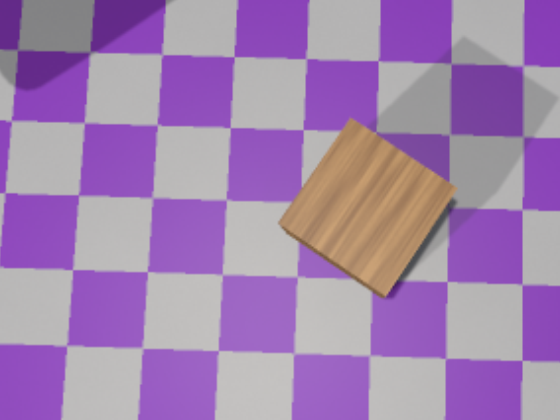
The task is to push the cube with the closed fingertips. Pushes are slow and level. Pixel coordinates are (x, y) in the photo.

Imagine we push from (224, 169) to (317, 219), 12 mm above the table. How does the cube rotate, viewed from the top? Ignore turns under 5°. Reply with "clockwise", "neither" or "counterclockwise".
counterclockwise
